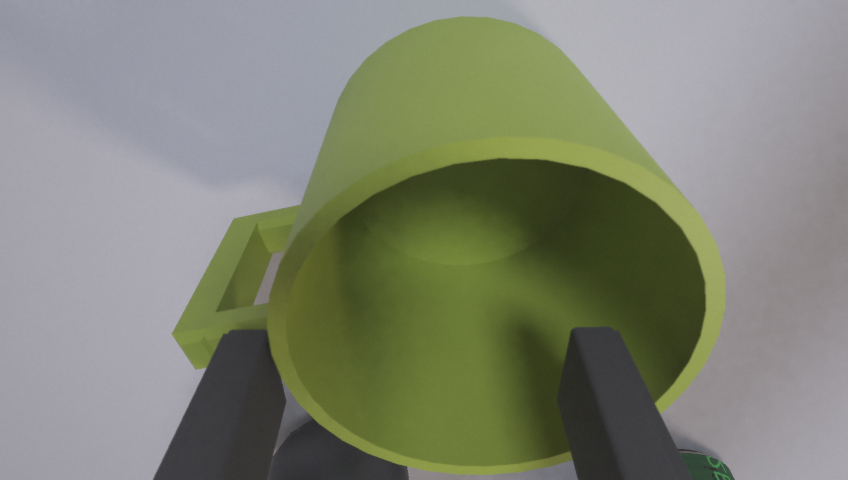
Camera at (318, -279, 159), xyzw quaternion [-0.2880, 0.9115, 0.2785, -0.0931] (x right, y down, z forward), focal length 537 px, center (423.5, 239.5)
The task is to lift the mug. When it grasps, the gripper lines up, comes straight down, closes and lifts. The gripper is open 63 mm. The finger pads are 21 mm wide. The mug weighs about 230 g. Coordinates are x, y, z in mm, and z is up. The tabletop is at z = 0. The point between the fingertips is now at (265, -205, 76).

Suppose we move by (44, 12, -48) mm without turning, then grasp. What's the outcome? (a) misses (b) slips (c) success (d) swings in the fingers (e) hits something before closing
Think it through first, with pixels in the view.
Open fingertips: (151, 200) and (377, 199)
Their height above the table: 28 mm
Way in: clear.
The fingers overlap it by 55 mm from their tips.
Width at the pads: 31 mm
Once gripped, the pads press on it about 5° from head-on.
Weight: about 230 g
Center of mass: (451, 218), 40 mm horizontally from the middle of where it's gripped
The pads can hold that.
Answer: c

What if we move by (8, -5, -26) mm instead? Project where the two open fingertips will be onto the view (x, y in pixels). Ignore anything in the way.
(280, 267) and (529, 265)

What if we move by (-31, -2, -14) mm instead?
(402, 367) and (643, 365)
